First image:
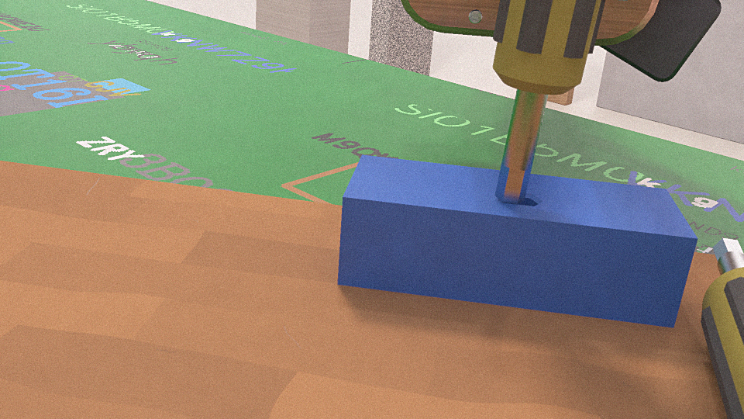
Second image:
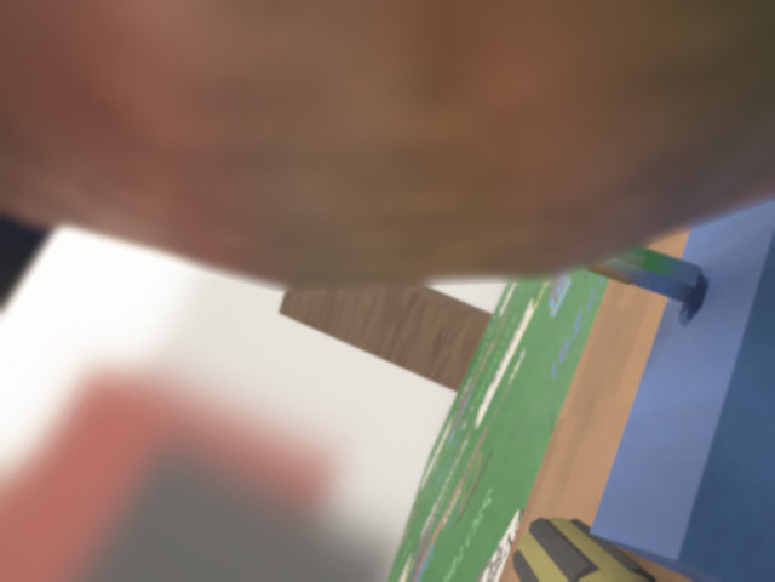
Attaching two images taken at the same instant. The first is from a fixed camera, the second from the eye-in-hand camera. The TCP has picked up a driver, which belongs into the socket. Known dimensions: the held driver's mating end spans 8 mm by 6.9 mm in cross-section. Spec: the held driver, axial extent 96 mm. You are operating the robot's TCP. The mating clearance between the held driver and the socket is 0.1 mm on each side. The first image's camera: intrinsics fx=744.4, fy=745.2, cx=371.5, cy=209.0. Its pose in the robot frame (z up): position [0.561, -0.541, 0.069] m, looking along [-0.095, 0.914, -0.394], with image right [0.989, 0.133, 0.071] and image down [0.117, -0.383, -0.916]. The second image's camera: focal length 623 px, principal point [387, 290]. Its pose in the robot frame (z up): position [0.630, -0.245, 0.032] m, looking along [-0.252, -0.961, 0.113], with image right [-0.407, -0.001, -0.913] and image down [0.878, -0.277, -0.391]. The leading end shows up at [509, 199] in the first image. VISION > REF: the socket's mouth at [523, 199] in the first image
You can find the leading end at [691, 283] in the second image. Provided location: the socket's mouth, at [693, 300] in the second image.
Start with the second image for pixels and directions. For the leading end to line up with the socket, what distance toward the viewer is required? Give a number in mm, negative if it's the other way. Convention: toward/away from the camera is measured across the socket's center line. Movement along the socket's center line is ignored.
3.9

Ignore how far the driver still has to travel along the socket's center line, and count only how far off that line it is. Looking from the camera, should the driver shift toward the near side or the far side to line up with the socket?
Near side

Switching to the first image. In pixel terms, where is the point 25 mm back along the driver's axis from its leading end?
[528, 110]

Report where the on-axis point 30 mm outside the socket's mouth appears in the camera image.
[541, 90]

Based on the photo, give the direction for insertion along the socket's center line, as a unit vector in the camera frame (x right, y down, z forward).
[-0.07, 0.92, 0.39]

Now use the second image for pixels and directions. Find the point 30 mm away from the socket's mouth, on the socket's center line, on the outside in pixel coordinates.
[530, 234]

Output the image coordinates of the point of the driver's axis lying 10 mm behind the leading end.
[636, 264]

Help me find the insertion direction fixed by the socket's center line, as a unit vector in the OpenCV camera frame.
[0.91, 0.39, -0.11]

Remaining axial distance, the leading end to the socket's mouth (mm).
0.3 mm

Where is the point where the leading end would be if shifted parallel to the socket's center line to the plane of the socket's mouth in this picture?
[693, 284]

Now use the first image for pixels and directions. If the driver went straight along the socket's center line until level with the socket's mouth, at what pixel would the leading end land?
[509, 200]
